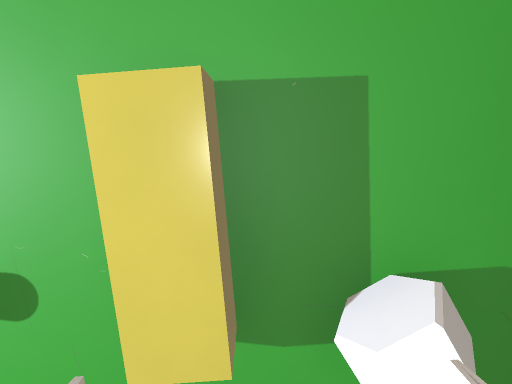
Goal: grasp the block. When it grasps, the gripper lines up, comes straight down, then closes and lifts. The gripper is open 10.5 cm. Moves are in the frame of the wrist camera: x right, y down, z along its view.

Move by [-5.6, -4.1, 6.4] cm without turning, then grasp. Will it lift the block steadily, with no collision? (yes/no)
no
